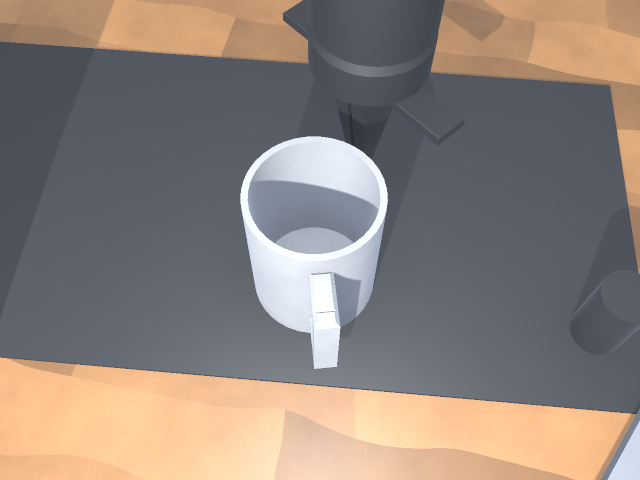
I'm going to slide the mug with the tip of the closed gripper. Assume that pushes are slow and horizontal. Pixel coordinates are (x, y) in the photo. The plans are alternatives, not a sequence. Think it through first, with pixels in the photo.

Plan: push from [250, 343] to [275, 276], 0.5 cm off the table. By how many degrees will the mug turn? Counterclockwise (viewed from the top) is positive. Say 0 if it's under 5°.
Center of mass: [315, 256]
Looking along the push, its line passes 2.4 cm left of the center of mass.
Pushing on the left turns it clockwise.
Answer: -31

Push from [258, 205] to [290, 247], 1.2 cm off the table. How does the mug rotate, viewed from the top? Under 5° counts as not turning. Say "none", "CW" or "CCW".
Center of mass: [315, 256]
The line of the push goes through the center of mass.
That leaves almost no lever to turn it.
Answer: none
